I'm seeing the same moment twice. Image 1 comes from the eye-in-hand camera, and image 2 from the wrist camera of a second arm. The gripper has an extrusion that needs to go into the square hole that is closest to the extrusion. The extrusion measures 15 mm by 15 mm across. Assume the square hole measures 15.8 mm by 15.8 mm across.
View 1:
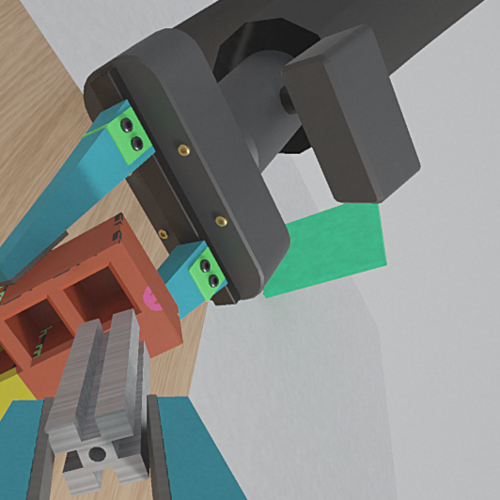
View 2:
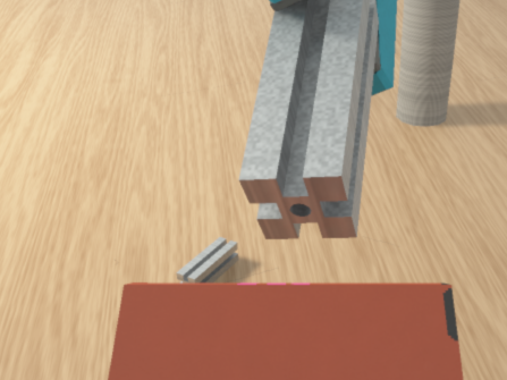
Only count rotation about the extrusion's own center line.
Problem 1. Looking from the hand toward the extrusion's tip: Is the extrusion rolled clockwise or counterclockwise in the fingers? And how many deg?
17° counterclockwise

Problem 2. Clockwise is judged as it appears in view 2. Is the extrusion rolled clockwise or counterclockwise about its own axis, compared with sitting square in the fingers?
Clockwise
